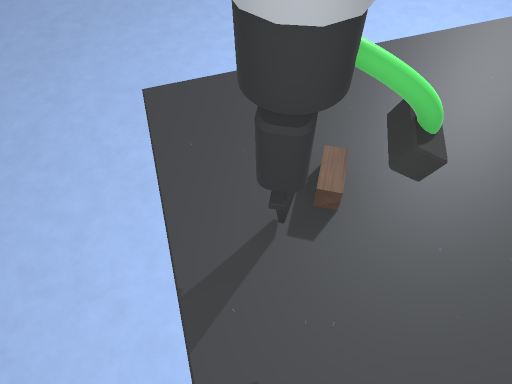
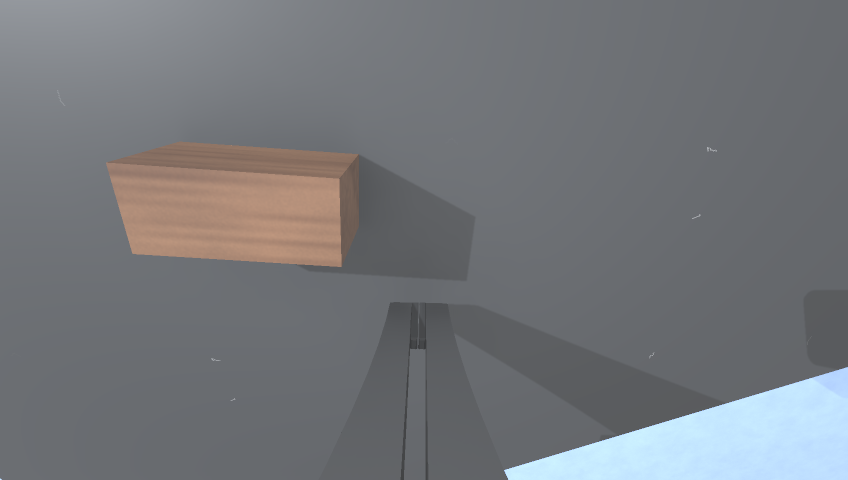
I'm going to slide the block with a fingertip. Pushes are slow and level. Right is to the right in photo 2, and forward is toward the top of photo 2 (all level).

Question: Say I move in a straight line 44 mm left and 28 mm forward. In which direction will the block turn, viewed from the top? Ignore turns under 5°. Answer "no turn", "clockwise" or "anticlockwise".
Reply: no turn

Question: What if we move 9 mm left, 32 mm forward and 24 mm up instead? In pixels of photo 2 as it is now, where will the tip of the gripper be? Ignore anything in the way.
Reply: (376, 253)
